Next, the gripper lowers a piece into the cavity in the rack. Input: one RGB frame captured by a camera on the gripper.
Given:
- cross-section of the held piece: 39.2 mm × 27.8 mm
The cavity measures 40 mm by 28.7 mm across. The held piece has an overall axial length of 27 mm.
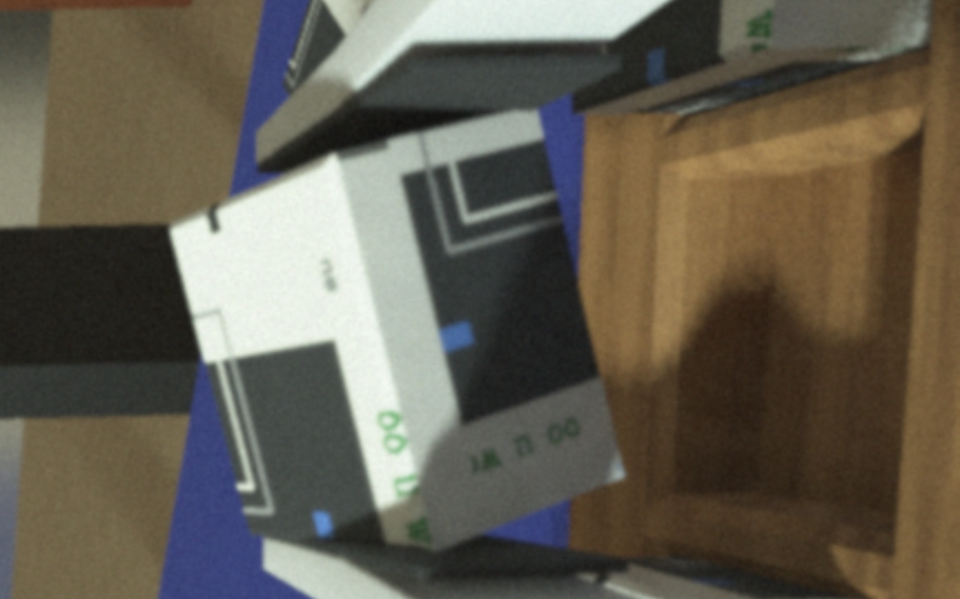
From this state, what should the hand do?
Swing the piece's tail end 13 degrees up in the image and 18 degrees away from the camera, pivoting on its leading end. Twist it 4 degrees clockwise, as seen from its tail end. Shift the piece 4 mm down in the image and 3 mm towards the camera. Then guide it straight in.

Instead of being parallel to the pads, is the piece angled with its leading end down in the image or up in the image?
up

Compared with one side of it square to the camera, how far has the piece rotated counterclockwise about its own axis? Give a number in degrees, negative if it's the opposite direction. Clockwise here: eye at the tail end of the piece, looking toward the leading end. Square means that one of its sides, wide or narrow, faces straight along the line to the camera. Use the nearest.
-6
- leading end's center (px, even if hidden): (473, 311)
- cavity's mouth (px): (763, 337)
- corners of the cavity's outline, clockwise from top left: (672, 179), (903, 128), (876, 534), (657, 495)
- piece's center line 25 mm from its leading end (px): (299, 365)
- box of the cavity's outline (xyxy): [657, 128, 903, 534]
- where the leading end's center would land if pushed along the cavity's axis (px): (741, 305)
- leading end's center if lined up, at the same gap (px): (488, 344)
